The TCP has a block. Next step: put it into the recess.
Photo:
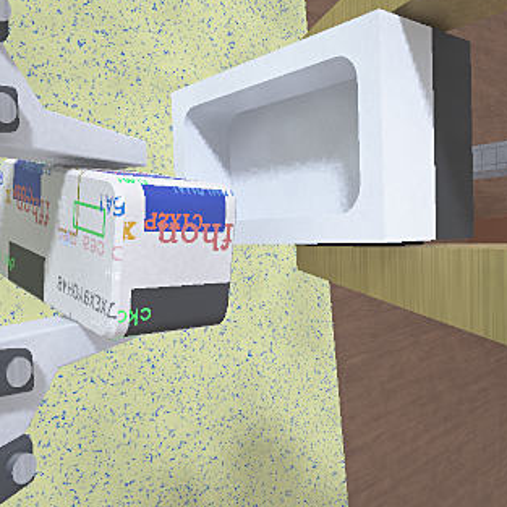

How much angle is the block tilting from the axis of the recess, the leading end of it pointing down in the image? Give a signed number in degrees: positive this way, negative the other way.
1.8
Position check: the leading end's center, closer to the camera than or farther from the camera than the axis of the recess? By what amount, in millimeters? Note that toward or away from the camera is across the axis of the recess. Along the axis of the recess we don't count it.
Farther, 16.2 mm
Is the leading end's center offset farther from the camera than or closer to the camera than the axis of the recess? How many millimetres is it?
Farther, 16.2 mm
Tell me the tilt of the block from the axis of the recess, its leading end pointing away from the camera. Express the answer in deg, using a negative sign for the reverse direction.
2.3
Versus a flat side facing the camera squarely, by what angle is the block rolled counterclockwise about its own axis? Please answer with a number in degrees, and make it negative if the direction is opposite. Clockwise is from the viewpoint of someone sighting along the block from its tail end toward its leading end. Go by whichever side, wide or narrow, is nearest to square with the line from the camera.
-8.7
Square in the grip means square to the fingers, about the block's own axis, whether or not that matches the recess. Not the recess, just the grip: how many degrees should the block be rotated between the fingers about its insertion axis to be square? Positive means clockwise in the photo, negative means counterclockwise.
-9.7°
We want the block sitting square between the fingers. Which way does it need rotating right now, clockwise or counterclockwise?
It needs rotating counterclockwise, by 9.7°.
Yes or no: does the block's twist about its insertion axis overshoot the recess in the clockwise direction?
Yes
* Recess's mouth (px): (256, 152)
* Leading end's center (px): (155, 236)
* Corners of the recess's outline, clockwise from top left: (182, 110), (356, 49), (361, 212), (187, 223)
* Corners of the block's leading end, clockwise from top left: (101, 169), (238, 191), (226, 324), (96, 268)
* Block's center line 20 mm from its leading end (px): (65, 236)
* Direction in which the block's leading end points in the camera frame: [0.71, -0.03, 0.70]
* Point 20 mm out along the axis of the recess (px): (174, 145)
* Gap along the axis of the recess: 15.8 mm
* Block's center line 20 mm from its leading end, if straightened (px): (63, 239)
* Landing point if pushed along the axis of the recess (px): (215, 234)
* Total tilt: 2.9 degrees
